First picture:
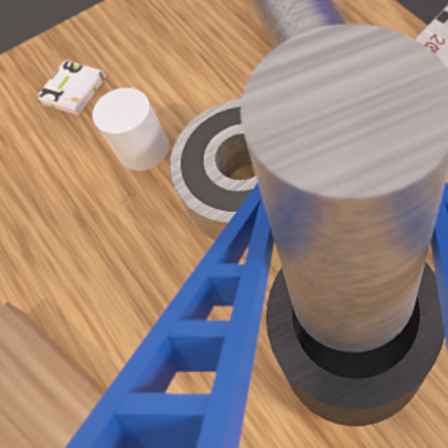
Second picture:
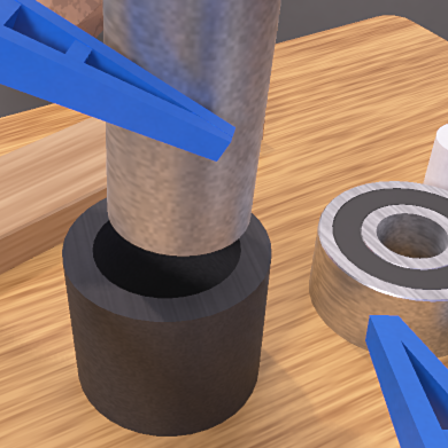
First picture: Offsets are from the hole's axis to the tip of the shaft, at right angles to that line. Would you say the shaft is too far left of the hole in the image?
Yes
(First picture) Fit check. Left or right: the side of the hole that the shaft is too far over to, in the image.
Left
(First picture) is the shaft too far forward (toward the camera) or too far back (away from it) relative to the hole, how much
too far back, 2.3 mm
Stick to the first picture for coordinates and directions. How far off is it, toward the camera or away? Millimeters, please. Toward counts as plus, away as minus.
-2.3 mm
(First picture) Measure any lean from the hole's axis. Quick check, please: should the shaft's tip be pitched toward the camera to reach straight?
No
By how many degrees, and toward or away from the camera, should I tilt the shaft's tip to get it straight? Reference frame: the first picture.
3 degrees, away from the camera.
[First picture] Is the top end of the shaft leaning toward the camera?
No
